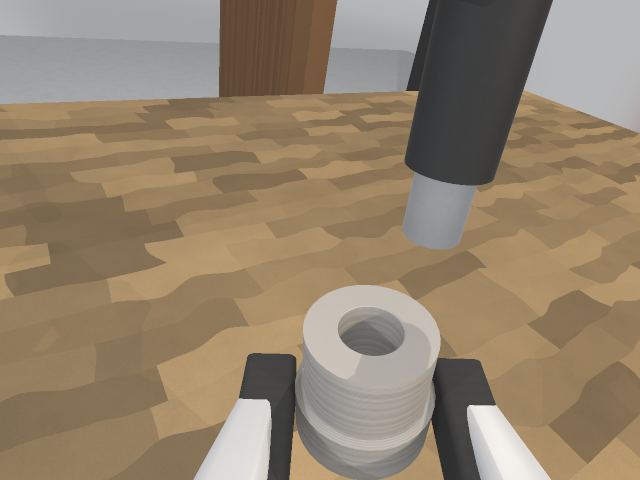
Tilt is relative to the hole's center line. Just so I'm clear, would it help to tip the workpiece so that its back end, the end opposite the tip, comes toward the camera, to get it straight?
Yes
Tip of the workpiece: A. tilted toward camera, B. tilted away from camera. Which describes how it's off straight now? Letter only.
A
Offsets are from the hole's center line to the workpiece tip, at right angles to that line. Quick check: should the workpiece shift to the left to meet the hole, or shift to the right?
It should shift to the left.
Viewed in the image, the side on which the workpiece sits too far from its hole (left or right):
Right
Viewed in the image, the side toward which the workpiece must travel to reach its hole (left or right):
Left
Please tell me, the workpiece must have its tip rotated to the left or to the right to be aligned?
To the right.
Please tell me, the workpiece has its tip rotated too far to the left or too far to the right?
Too far to the left.
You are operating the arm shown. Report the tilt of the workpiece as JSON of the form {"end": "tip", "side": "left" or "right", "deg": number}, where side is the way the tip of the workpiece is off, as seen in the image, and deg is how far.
{"end": "tip", "side": "left", "deg": 4}
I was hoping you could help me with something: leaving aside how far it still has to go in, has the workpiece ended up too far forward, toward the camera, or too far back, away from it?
back
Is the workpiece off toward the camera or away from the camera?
away from the camera
